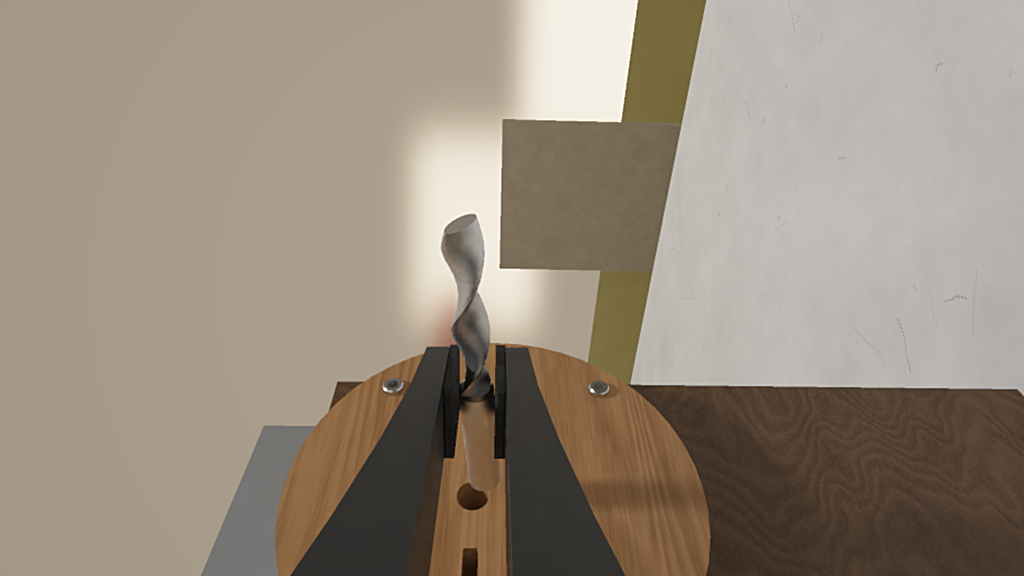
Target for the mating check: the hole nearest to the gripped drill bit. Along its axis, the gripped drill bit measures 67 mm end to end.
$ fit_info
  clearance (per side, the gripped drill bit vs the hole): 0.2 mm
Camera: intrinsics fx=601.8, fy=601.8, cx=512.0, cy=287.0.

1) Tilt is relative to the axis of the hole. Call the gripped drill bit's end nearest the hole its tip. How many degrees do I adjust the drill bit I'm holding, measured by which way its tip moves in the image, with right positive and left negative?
-3°

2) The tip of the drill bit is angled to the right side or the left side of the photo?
It is angled to the right side.
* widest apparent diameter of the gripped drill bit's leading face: 25 px
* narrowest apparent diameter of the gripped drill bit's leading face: 21 px
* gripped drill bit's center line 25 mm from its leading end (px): (477, 404)
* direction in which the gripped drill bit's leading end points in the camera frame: [0.03, 0.79, 0.61]
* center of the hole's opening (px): (472, 495)
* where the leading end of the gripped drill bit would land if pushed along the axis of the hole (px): (484, 496)

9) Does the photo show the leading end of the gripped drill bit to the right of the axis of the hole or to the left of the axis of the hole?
right

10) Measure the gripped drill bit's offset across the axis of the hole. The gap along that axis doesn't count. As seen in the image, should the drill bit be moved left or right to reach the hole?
Left
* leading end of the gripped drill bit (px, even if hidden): (484, 479)
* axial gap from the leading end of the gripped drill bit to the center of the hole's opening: 6.5 mm
